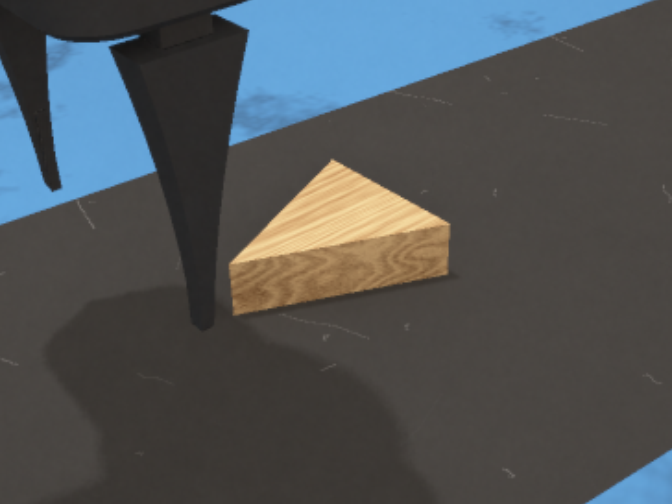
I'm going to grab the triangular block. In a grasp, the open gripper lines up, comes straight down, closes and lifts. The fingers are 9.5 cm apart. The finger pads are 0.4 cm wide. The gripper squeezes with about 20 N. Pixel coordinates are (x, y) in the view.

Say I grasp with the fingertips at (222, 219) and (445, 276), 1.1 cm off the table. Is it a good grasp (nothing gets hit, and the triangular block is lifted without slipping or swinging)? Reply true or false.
true
